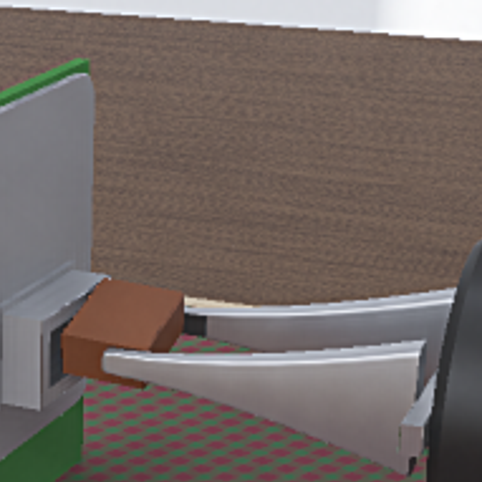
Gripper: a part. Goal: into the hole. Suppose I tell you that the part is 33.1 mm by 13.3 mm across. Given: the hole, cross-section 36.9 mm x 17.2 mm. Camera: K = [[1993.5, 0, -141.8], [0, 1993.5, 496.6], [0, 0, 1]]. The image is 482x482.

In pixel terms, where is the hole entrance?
(77, 341)
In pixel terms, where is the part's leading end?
(81, 324)
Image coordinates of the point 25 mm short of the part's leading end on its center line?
(162, 340)
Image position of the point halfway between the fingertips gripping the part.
(128, 337)
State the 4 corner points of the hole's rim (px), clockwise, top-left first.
(49, 332), (103, 295), (102, 349), (49, 388)
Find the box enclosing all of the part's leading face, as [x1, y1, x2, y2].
[61, 280, 101, 369]
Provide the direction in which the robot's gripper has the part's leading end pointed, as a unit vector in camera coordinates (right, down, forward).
[-0.89, -0.22, 0.39]
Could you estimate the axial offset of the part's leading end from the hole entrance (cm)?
0.14 cm
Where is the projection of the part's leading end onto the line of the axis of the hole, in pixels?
(81, 342)
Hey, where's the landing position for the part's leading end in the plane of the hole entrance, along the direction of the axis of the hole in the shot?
(77, 323)
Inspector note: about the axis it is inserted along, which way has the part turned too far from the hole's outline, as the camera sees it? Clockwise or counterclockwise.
counterclockwise
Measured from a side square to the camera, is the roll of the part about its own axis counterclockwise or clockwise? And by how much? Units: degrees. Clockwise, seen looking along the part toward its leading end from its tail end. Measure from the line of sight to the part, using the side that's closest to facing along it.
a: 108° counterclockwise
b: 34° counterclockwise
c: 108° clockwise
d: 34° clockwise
b
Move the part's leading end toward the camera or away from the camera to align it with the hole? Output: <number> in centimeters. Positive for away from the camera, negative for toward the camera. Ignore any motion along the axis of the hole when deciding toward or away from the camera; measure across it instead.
0.23
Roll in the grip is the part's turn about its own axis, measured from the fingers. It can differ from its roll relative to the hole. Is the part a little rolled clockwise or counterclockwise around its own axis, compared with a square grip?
counterclockwise
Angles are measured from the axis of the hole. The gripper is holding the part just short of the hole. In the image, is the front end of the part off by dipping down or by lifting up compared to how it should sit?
up
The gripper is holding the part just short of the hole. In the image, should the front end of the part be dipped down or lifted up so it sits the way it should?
down
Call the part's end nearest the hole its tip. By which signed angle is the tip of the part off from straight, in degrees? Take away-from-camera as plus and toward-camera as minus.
-5°
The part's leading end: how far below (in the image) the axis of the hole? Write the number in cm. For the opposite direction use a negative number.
-0.52
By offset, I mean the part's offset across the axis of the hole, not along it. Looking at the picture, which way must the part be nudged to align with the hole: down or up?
Down
